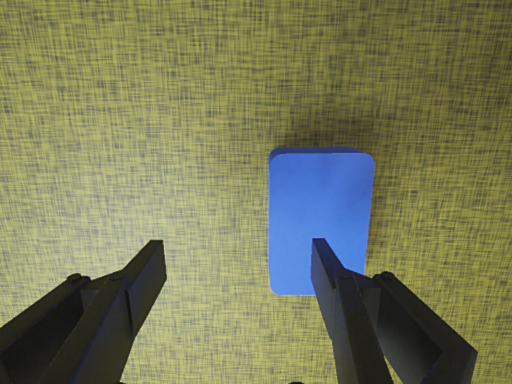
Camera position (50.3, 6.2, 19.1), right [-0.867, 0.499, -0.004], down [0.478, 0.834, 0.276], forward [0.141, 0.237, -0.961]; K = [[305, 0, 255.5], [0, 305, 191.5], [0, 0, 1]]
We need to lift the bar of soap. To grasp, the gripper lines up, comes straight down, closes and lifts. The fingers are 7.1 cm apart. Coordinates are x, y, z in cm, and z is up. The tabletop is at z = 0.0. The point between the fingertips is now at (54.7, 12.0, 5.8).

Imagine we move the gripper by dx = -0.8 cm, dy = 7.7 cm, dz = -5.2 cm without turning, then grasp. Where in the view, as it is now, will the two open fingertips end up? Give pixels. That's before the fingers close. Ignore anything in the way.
(257, 304) and (358, 303)

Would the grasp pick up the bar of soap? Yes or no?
No

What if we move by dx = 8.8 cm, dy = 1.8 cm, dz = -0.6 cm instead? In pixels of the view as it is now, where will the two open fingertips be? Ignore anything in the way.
(58, 349) and (184, 348)

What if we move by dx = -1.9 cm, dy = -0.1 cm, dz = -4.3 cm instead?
(209, 210) and (325, 209)

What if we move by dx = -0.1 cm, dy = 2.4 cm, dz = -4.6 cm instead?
(208, 253) and (317, 252)

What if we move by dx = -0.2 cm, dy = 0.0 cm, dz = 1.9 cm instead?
(156, 279) and (323, 278)
